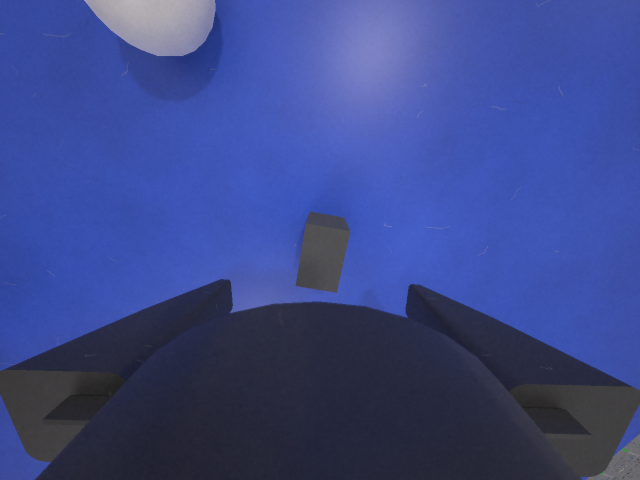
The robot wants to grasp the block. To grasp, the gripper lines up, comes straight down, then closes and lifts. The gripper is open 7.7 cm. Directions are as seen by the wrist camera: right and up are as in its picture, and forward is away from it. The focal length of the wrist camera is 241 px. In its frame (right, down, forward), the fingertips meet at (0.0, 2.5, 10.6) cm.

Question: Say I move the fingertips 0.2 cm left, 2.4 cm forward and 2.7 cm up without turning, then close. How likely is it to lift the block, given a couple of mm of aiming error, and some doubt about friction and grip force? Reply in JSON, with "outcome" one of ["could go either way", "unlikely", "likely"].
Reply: {"outcome": "likely"}

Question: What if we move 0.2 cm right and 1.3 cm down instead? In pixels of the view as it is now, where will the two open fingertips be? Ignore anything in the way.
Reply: (236, 323) and (411, 328)

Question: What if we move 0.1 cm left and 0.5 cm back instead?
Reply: (224, 296) and (407, 301)
